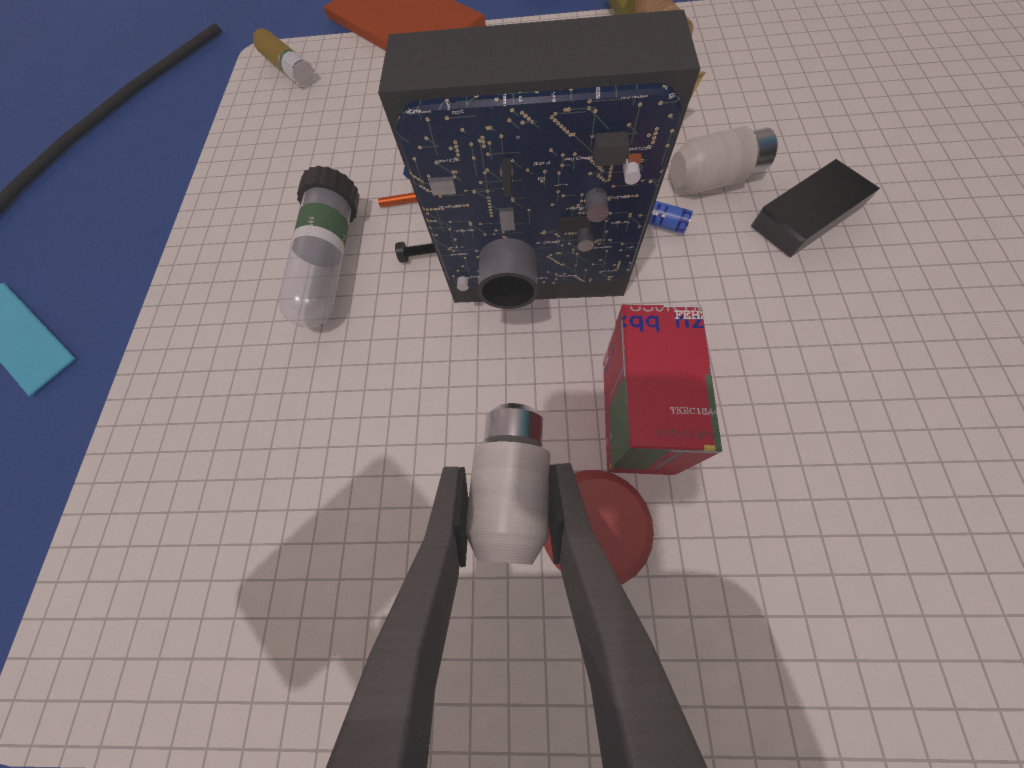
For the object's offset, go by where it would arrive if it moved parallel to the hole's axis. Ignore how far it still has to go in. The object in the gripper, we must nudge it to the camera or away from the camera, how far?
To the camera, 1.7 mm.
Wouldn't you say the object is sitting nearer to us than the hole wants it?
No
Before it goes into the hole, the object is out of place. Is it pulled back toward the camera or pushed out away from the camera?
Pushed out
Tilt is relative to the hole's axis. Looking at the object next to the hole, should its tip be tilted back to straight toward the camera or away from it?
Its tip should be tilted back toward the camera.
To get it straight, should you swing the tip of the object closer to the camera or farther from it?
closer
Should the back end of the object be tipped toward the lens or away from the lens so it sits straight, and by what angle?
Away from the lens, 2.8°
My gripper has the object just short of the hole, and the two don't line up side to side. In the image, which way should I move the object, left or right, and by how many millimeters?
Left, 2.3 mm
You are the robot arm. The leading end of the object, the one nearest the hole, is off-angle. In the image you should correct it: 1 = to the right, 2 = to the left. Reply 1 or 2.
2
